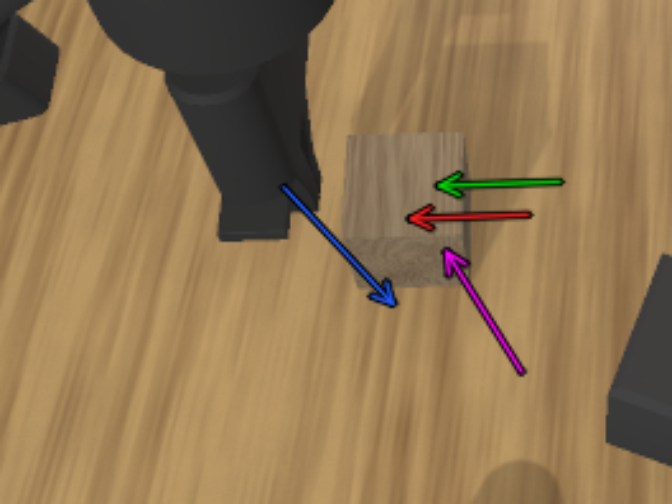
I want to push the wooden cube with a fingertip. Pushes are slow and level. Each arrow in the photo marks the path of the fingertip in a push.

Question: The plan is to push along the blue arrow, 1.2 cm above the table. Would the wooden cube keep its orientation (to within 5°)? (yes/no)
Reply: no
